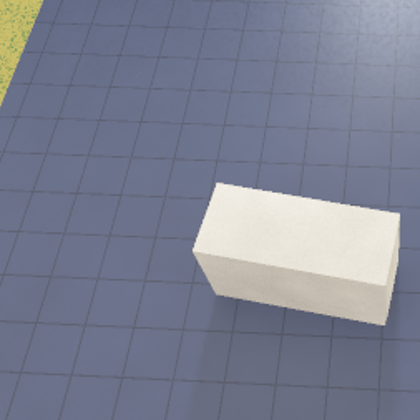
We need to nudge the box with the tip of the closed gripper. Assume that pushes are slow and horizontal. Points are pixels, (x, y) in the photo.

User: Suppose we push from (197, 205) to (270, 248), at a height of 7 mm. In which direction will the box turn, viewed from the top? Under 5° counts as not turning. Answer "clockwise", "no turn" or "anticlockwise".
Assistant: no turn
